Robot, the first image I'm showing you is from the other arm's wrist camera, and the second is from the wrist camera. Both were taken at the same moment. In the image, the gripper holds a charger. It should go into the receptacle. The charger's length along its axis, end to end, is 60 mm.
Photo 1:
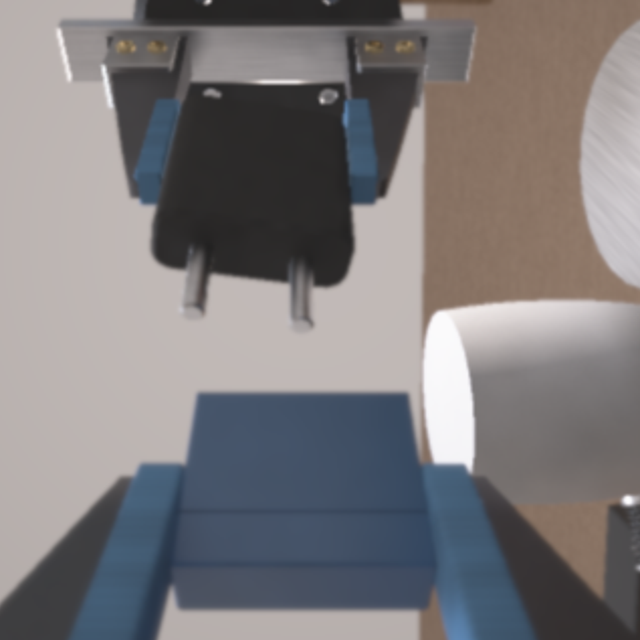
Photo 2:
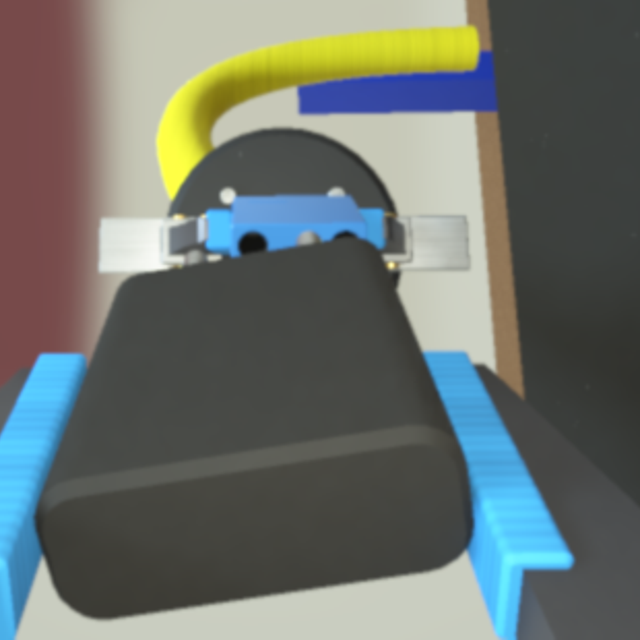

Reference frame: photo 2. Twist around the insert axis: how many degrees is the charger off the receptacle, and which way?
10°, counterclockwise

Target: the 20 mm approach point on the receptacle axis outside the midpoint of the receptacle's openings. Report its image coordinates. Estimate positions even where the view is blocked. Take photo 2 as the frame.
(306, 279)

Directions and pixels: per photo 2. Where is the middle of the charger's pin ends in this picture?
(252, 252)

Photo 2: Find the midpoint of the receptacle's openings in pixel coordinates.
(299, 245)

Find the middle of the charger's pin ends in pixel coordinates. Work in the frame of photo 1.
(247, 320)

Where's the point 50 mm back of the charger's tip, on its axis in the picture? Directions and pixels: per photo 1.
(260, 154)

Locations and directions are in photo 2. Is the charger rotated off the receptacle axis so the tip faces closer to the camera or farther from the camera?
Closer

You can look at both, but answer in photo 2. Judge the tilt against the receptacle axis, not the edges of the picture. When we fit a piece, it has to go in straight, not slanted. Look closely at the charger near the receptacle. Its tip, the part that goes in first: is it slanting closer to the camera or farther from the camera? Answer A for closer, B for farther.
A

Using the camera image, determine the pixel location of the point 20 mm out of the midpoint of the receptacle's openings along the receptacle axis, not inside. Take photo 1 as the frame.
(302, 315)

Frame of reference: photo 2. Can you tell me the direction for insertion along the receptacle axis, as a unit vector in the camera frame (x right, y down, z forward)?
[0.00, -0.16, 0.99]

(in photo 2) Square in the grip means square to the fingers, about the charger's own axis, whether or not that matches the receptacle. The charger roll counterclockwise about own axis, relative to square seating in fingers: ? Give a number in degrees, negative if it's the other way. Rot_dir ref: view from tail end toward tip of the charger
+10

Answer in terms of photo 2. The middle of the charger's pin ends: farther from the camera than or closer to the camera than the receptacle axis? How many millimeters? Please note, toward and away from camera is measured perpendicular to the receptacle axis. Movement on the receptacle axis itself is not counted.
Closer, 8.6 mm

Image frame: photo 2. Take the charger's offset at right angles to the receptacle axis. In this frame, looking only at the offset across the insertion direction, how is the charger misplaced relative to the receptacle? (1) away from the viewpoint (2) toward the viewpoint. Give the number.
2

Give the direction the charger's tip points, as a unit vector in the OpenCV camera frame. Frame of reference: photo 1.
[0.00, 0.66, -0.75]

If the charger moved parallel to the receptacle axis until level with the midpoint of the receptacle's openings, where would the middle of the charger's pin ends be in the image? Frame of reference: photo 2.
(252, 210)

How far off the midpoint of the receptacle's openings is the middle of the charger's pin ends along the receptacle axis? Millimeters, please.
27.6 mm

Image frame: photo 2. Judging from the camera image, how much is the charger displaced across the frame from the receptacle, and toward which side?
8.7 mm toward the left

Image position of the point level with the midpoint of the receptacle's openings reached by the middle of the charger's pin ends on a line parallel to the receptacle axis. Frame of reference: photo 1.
(235, 450)

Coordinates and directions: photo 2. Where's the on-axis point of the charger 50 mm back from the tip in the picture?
(254, 457)

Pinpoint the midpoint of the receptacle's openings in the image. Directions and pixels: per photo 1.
(302, 413)

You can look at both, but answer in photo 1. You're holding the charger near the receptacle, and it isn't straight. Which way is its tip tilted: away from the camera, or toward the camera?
away

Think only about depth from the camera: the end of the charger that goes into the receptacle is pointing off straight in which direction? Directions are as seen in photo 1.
Away from the camera

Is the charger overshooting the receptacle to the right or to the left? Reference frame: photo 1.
left
